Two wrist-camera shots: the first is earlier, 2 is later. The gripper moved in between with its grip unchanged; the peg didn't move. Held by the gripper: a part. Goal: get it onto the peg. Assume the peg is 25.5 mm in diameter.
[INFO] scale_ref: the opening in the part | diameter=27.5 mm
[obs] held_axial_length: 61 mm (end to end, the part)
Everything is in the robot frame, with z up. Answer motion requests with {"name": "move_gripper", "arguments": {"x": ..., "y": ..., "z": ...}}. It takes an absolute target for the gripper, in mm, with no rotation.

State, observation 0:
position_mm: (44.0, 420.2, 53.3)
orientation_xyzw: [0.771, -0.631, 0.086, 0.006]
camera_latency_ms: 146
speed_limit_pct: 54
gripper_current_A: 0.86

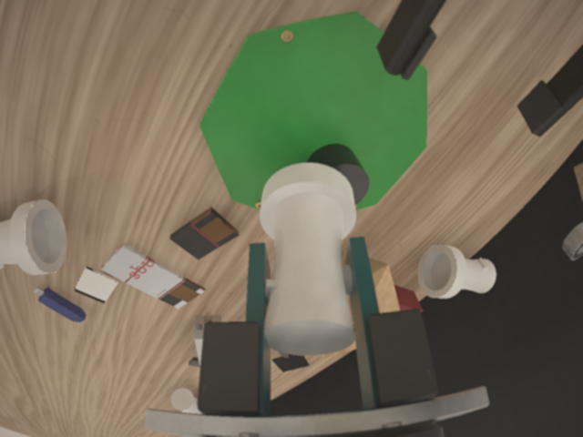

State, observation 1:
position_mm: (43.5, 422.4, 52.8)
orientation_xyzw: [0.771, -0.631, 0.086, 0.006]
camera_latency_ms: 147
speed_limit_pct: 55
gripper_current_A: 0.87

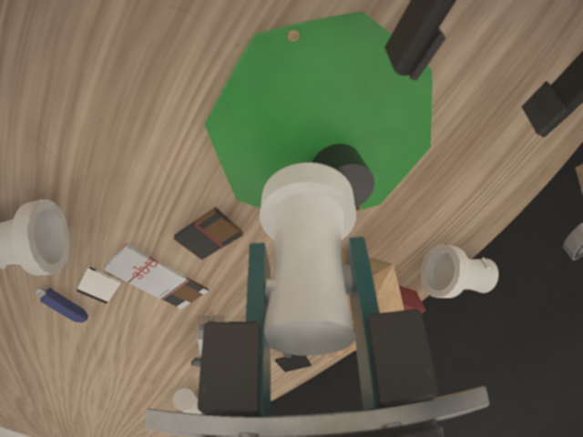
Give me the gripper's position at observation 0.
(44.0, 420.2, 53.3)
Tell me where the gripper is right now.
(43.5, 422.4, 52.8)
